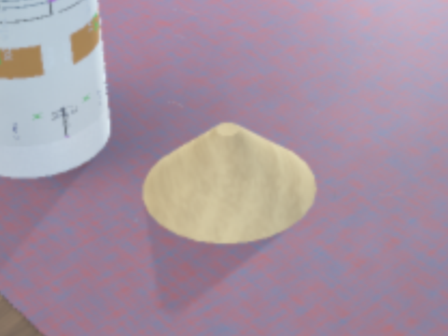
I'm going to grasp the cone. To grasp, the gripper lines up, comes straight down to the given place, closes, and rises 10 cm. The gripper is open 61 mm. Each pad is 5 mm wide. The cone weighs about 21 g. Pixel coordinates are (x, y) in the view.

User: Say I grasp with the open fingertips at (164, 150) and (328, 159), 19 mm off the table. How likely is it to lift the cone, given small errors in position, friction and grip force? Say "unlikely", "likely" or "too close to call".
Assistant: unlikely
